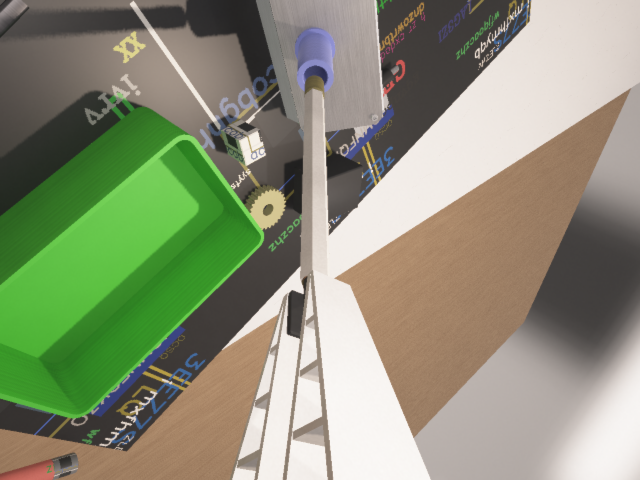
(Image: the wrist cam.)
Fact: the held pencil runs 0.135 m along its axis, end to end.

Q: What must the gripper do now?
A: It's lined up and straight, so guide it straight in.
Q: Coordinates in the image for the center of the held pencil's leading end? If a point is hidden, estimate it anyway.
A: [314, 83]
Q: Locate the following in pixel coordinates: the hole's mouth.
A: [315, 77]
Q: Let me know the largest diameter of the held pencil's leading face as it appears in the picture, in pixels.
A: 15
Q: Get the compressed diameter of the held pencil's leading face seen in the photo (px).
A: 14
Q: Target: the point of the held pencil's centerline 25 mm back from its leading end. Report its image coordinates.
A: [314, 110]
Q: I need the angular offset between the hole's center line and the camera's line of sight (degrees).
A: 26
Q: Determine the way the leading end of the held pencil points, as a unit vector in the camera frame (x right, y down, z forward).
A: [-0.01, -0.74, 0.67]
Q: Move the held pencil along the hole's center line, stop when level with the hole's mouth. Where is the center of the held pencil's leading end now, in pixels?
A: [314, 77]
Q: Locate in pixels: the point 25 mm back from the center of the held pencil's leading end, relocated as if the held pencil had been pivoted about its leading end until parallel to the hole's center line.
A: [314, 110]
